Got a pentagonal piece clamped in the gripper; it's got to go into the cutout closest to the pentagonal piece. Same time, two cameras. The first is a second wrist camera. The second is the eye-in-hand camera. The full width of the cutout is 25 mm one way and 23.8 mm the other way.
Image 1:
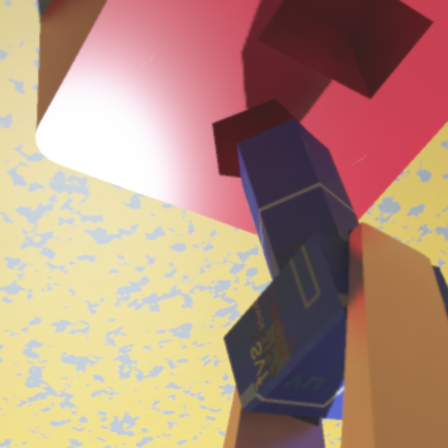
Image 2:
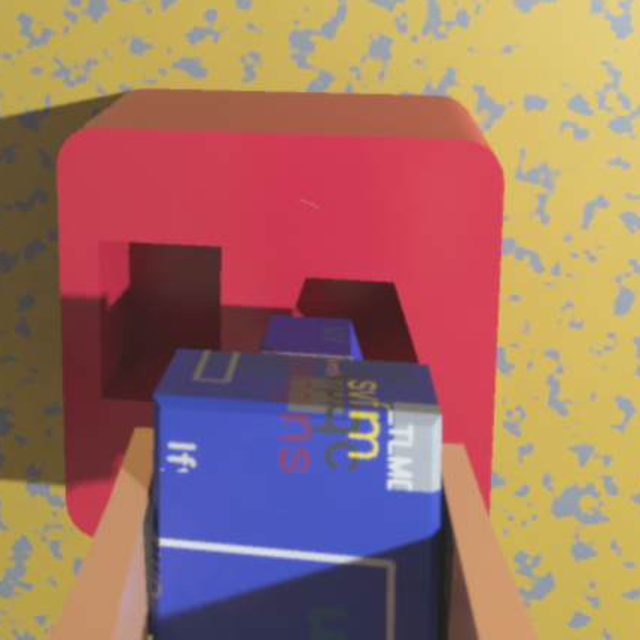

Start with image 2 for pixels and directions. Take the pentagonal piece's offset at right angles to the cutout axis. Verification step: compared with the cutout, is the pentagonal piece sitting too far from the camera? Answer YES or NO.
YES
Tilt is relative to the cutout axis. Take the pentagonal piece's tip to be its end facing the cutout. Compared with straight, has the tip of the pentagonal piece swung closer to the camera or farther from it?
farther
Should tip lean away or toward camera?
toward
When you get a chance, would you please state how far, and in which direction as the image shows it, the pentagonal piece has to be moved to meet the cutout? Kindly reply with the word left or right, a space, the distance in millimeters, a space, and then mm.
right 6 mm
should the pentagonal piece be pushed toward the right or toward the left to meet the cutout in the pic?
toward the right
